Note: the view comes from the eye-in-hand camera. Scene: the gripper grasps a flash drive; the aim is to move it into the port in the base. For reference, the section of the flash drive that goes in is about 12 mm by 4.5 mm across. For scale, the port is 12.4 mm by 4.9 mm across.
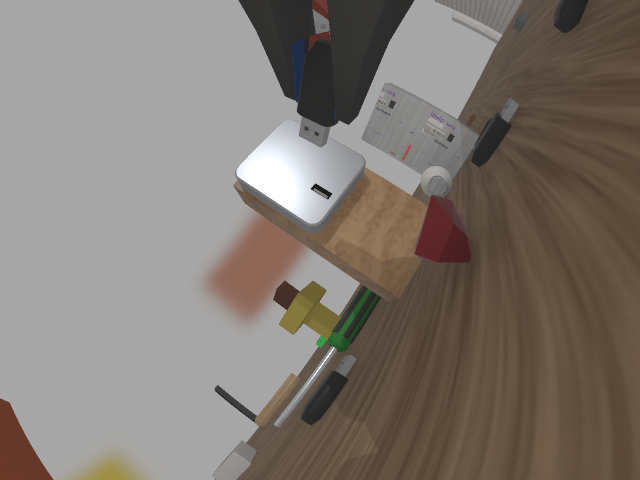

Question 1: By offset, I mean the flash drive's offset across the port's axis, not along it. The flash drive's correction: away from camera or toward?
Toward the camera.

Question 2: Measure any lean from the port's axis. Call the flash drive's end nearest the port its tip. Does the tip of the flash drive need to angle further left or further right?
Further right

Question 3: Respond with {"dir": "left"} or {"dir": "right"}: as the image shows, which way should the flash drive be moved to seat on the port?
{"dir": "right"}

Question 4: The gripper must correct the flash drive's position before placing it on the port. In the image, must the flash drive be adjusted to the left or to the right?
To the right

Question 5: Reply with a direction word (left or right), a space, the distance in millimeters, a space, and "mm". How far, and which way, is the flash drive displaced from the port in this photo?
left 3.3 mm

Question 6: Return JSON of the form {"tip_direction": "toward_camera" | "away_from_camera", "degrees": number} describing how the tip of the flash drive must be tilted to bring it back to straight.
{"tip_direction": "away_from_camera", "degrees": 14.6}

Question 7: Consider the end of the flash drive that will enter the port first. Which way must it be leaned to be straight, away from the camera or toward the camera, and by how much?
Away from the camera, 14.6°

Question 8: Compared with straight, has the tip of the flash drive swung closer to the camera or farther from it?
closer
